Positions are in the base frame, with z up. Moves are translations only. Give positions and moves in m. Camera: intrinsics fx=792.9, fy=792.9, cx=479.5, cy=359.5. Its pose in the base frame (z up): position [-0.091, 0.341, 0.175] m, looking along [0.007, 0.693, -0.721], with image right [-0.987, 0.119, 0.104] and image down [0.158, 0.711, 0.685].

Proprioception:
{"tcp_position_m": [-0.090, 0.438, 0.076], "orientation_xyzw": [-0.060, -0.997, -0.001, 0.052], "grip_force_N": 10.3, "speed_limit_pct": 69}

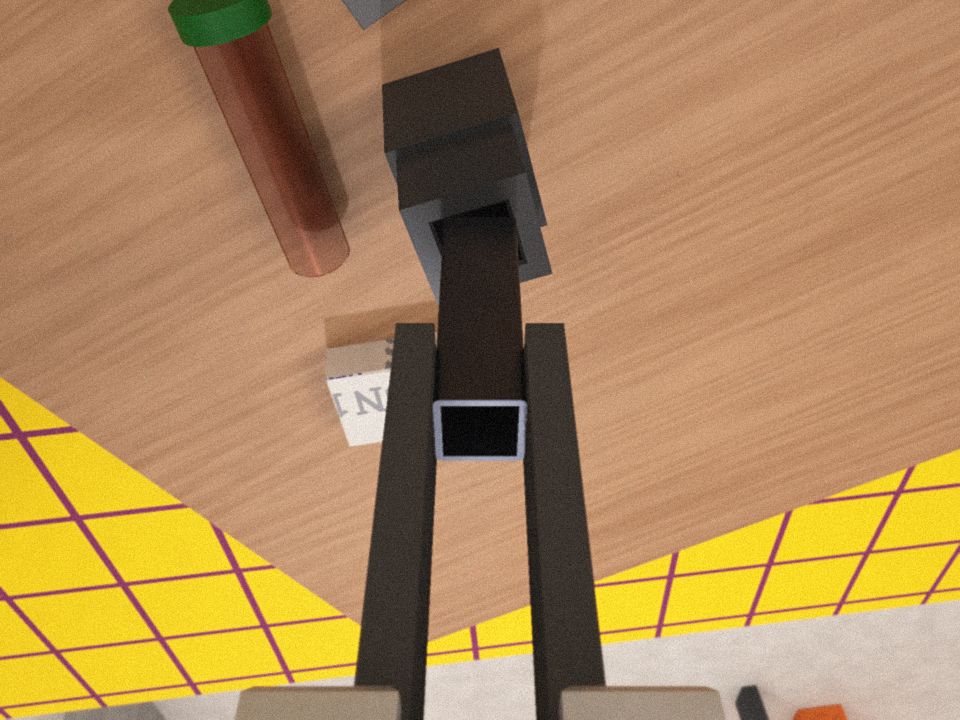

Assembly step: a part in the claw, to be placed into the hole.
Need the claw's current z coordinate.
0.076
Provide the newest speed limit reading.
69%
